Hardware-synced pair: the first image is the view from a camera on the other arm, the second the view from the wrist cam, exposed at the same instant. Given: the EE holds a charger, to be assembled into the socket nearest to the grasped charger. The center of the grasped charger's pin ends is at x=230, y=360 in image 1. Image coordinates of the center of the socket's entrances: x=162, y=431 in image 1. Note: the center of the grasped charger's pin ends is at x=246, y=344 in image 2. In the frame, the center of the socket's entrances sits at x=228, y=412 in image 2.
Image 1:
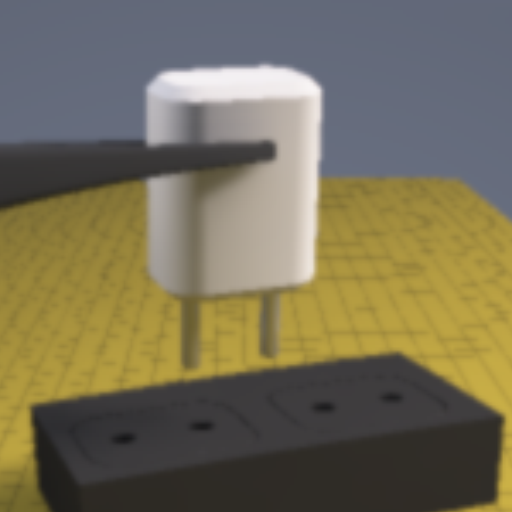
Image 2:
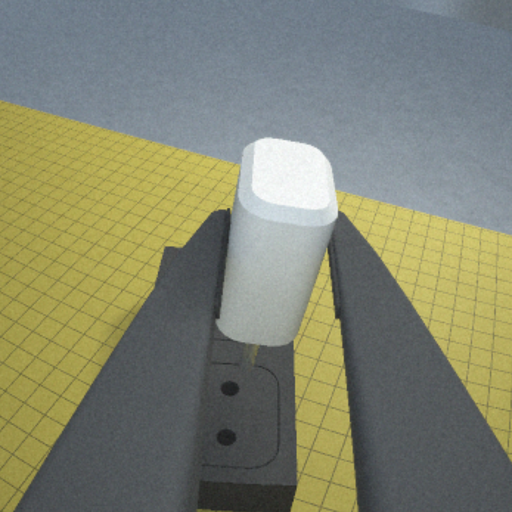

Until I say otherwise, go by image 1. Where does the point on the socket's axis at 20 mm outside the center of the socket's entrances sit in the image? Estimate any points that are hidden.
x=158, y=350

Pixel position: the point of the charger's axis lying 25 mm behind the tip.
x=231, y=257

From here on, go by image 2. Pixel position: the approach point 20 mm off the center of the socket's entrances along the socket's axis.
x=228, y=376

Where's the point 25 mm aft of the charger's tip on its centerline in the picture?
x=260, y=289

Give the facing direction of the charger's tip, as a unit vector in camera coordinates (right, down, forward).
[-0.19, 0.84, 0.51]

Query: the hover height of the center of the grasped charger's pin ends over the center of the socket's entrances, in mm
16.8 mm

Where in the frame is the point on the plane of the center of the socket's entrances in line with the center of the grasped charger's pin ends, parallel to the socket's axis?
x=244, y=375

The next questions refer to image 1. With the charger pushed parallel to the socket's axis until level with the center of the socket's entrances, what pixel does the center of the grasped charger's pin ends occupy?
x=231, y=428

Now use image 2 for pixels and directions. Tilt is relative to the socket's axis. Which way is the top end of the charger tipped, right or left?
It's tipped right.

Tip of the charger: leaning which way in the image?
Left

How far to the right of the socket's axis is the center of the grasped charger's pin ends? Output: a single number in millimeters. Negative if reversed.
+5.0

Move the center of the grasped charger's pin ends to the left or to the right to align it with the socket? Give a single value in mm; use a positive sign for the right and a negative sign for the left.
-5.0

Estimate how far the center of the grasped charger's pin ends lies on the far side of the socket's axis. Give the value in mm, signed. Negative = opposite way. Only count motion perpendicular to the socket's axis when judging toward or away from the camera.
+15.4

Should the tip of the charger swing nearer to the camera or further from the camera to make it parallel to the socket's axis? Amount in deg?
Nearer, 0.7°
